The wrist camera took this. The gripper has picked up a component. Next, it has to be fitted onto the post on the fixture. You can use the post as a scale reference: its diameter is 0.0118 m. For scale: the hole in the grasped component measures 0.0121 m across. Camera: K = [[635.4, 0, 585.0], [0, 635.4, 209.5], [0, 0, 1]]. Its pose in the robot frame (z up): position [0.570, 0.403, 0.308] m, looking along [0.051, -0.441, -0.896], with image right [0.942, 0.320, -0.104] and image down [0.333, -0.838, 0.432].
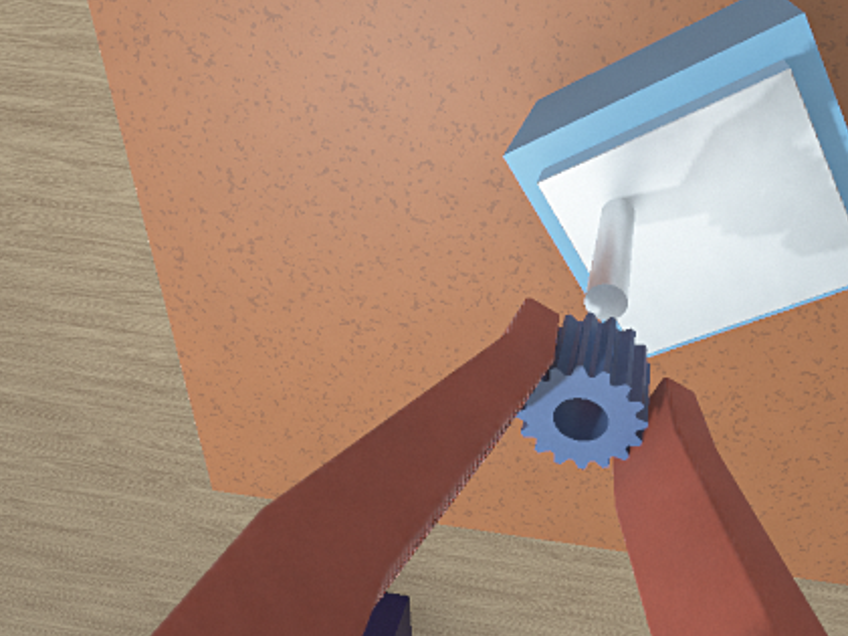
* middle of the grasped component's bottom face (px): [591, 361]
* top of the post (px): [606, 302]
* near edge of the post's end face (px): [608, 284]
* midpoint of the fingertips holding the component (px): [586, 384]
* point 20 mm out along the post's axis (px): [600, 349]
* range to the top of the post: 17.3 cm
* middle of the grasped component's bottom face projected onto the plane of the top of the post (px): [598, 311]
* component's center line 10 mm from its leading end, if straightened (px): [587, 390]

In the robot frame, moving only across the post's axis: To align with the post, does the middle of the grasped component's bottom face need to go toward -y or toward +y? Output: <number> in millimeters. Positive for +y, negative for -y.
3.6

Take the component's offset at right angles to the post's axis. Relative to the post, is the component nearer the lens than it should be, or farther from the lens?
Farther

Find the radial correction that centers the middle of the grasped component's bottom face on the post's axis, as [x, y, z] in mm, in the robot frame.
[0.9, 3.6, 0.0]
